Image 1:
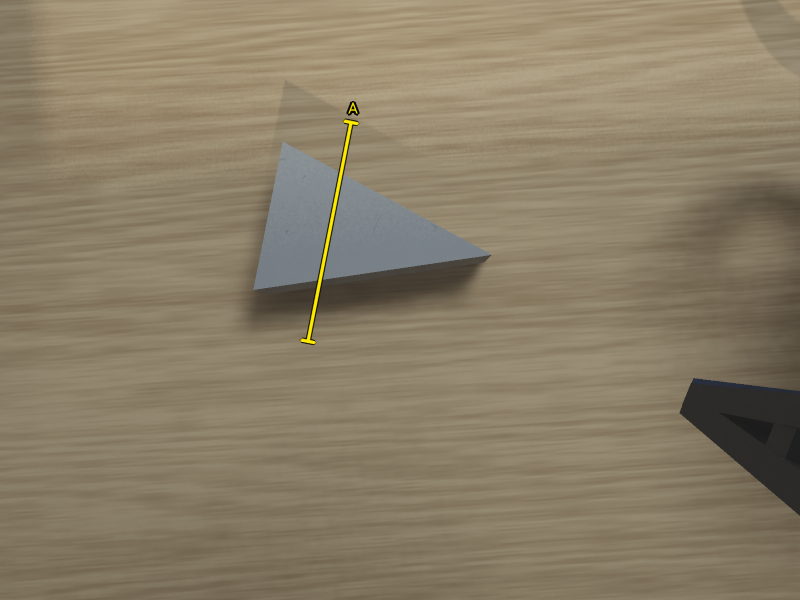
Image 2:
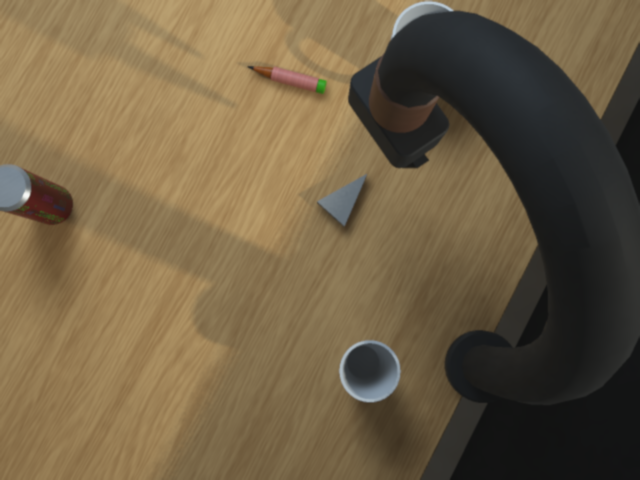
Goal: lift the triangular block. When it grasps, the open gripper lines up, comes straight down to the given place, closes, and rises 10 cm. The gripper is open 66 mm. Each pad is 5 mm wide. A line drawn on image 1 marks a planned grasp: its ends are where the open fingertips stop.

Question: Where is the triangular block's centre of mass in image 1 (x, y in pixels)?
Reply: [345, 233]

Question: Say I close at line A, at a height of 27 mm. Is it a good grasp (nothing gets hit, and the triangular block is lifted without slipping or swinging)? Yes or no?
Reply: No
